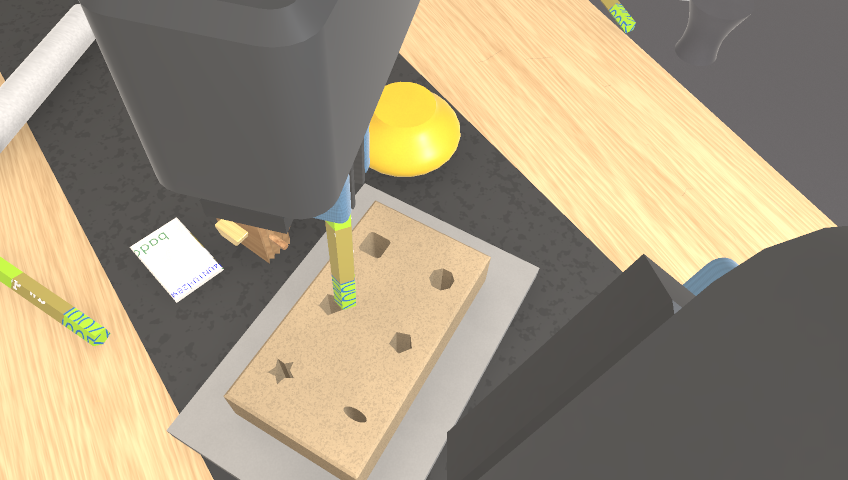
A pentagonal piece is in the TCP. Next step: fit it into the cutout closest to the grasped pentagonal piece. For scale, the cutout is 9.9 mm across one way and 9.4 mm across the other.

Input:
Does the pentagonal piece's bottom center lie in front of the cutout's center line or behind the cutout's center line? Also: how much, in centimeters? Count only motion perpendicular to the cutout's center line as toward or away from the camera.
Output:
In front, 0.50 cm

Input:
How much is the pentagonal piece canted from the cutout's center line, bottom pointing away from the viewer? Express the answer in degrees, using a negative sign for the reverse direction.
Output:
-2

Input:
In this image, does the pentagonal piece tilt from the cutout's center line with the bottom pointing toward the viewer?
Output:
Yes

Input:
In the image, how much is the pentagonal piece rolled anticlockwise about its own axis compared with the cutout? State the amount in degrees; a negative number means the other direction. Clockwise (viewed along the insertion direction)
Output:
-2

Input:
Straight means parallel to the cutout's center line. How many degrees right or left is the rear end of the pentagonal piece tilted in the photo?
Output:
2° right.

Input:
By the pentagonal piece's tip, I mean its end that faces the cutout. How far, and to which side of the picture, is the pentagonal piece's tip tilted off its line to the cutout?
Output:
2° to the left
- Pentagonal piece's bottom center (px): (346, 300)
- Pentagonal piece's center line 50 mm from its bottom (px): (340, 226)
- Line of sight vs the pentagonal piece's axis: 30 degrees
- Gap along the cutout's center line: 1.02 cm
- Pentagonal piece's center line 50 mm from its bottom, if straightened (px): (336, 231)
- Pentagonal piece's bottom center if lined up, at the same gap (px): (329, 292)
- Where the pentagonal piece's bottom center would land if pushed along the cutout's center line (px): (348, 311)
